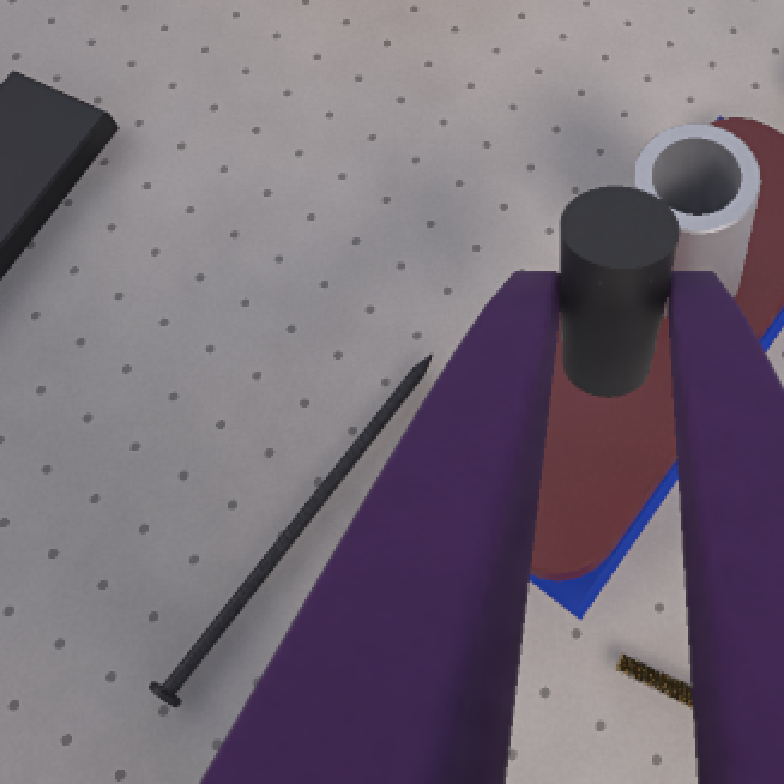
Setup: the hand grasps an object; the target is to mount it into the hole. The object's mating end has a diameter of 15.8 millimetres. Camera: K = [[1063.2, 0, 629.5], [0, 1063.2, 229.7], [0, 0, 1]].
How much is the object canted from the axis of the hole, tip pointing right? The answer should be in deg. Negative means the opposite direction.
-4

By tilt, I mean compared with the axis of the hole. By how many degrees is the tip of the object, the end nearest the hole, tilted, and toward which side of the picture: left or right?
4° to the left

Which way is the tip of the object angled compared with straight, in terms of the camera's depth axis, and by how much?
Toward the camera, 18°

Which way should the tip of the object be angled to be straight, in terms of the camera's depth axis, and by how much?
Away from the camera, 18°

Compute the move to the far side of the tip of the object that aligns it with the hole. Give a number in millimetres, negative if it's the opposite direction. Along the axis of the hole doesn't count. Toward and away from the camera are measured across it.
38
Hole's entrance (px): (696,175)
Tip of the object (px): (606,361)
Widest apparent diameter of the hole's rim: 90 px
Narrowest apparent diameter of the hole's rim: 77 px
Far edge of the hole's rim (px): (697,137)
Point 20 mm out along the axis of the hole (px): (703,112)
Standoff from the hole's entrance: 5 mm
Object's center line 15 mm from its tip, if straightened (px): (604,324)
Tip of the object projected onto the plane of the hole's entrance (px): (607,372)
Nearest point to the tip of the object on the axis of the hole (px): (698,161)
